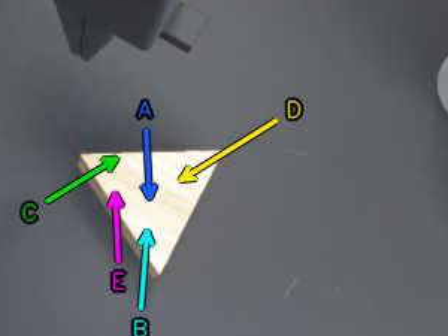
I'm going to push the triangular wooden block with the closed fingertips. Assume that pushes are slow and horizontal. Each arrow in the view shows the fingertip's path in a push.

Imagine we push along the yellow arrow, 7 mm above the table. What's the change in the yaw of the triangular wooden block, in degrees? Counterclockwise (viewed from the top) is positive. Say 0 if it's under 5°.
0
